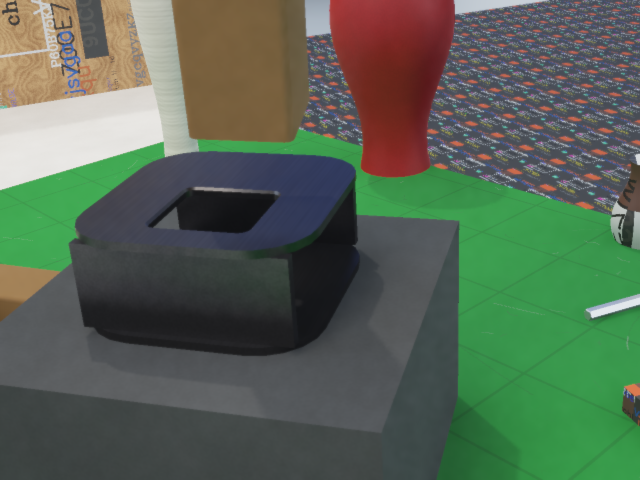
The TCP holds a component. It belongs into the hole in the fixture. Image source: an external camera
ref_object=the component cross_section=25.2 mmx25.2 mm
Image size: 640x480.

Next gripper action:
Tilt the component's upper end 9° away from the camera, pivoting on its leading end. Twist it 7° clockwise, as seen from its upper end. Move the component 11.1 mm left and 4.1 mm towards the camera. Then guide it straight in.
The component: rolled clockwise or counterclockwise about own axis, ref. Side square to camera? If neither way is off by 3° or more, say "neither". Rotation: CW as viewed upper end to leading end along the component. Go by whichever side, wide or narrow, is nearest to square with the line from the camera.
clockwise
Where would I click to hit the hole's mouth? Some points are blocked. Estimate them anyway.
[214, 208]
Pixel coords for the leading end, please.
[251, 117]
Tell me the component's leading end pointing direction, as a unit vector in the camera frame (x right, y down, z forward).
[0.04, 0.83, 0.55]
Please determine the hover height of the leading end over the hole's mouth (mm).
21.2
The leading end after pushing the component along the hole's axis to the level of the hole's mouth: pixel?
[258, 198]
